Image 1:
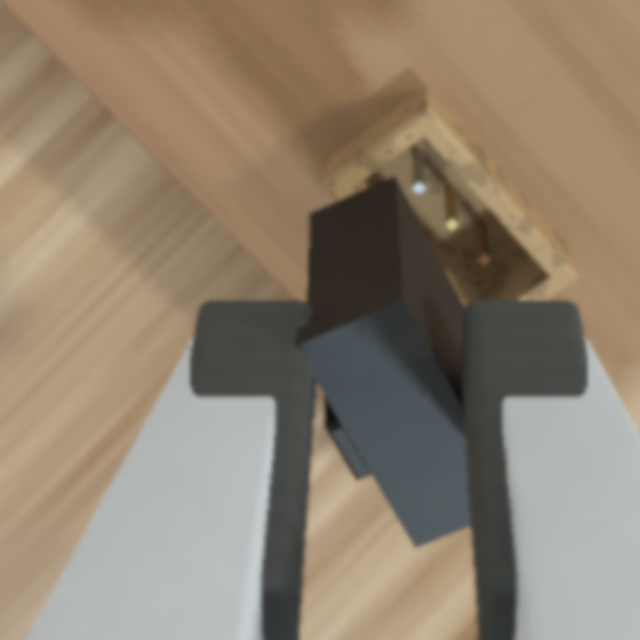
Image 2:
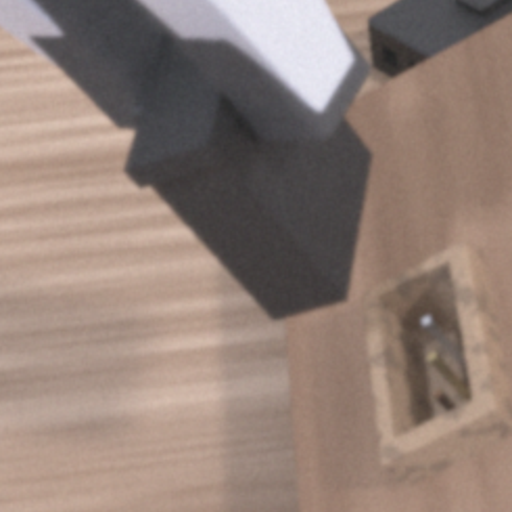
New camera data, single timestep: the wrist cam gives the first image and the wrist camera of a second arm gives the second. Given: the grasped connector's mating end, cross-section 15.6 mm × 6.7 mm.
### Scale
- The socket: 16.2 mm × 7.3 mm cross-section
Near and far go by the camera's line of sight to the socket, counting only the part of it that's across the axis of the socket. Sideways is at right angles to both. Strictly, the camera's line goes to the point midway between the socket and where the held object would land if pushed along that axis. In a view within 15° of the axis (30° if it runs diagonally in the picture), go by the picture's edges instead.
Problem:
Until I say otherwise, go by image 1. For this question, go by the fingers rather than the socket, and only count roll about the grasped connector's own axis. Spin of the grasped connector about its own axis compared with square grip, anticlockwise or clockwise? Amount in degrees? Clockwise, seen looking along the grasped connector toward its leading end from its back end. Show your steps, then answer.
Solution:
Across its leading end, its midline runs from [357, 297] to [441, 261]
Square in the fingers, that would run from [352, 279] to [445, 278]
So it's rolled about 25° anticlockwise
Final answer: Anticlockwise, 25°

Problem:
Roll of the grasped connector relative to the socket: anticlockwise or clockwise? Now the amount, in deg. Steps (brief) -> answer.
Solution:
Across its leading end, its midline runs from [357, 297] to [441, 261]
Matched to the socket, that would run from [363, 305] to [435, 252]
So it's rolled about 14° clockwise
Final answer: Clockwise, 14°

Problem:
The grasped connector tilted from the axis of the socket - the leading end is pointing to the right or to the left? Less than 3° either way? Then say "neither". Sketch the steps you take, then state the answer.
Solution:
Leading end at [399, 279]
10 mm back along its center line: [404, 351]
If it were straight, that would be at [400, 355]
The difference has a component of 4.2 px to the right
At about 14.88 px/mm, that's 4.2 / 14.88 = 0.3 mm
Its back end leans asin(0.3 / 10) = 2° that way, so its leading end points to the left
Final answer: neither

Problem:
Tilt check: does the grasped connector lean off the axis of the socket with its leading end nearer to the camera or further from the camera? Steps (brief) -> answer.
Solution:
If it were straight, the grasped connector would be seen about 31° from end-on
It's seen about 29° from end-on
Its back end leans 31 - 29 = 2° nearer to the camera, so its leading end points further from the camera
Final answer: Further

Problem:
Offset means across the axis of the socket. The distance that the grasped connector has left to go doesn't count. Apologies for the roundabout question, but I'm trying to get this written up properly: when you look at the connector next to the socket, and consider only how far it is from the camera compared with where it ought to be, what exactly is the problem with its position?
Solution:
It's too close to the camera
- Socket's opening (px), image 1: [452, 233]
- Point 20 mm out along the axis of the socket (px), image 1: [462, 376]
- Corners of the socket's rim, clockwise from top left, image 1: [350, 189], [424, 135], [551, 276], [479, 325]
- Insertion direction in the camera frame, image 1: [0.00, -0.47, 0.88]
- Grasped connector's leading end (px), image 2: [326, 238]
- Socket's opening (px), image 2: [422, 346]
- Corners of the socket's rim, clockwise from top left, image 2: [376, 297], [449, 259], [473, 399], [394, 438]
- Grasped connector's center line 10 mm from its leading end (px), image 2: [257, 155]
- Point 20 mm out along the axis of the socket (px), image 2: [283, 194]
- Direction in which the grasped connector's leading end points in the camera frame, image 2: [0.43, 0.58, 0.69]
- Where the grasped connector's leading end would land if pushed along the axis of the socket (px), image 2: [398, 316]
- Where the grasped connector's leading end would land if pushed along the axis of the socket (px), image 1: [398, 207]
